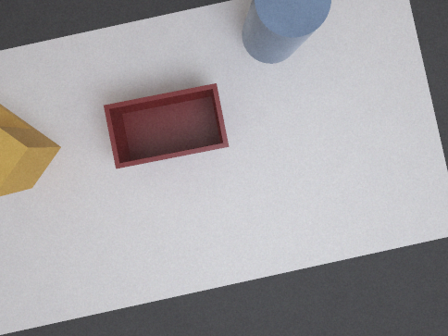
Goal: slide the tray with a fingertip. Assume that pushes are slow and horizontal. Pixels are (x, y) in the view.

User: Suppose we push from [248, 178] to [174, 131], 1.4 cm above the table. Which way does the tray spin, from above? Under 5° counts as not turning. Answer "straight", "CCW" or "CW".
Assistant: CCW
